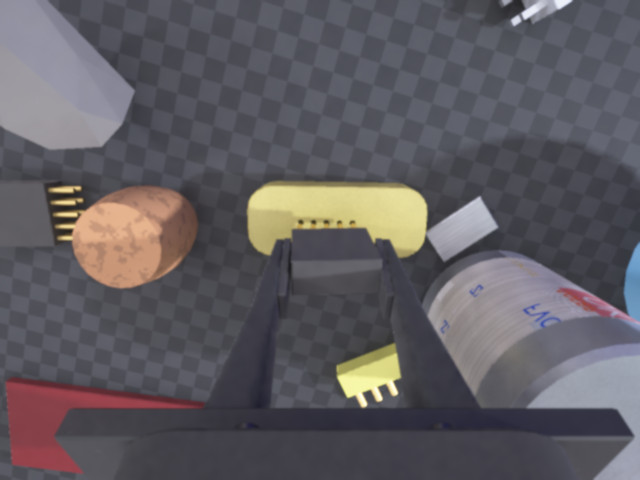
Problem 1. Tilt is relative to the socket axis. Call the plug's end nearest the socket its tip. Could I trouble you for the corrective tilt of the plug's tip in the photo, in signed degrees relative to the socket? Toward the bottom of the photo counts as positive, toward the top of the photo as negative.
+7°
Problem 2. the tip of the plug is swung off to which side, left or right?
left
